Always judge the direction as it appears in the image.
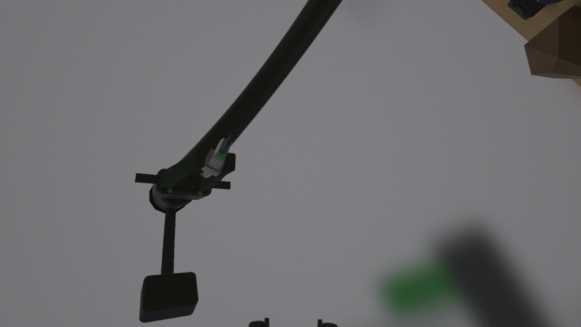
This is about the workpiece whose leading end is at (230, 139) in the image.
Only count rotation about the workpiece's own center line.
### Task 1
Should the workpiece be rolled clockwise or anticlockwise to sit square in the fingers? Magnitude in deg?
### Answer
22 deg anticlockwise
